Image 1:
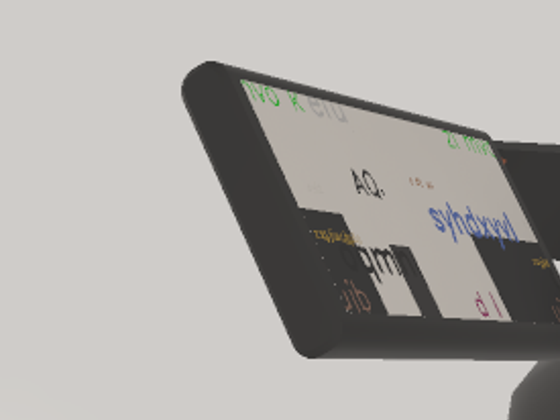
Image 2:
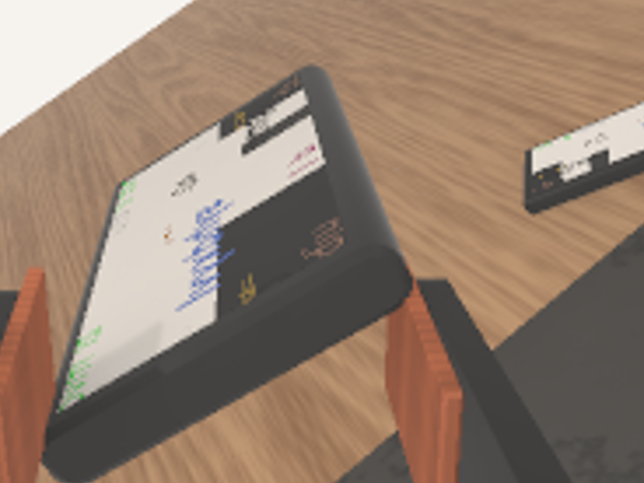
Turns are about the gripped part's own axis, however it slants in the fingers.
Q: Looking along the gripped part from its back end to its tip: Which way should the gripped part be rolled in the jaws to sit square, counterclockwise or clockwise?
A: Clockwise

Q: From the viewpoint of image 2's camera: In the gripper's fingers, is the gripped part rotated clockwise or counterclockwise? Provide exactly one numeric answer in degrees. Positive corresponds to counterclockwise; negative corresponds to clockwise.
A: 31

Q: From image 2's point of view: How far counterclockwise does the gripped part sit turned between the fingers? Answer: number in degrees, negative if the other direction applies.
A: 31

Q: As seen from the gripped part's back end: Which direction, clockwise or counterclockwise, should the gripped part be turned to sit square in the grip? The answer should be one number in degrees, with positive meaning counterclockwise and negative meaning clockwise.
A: -31
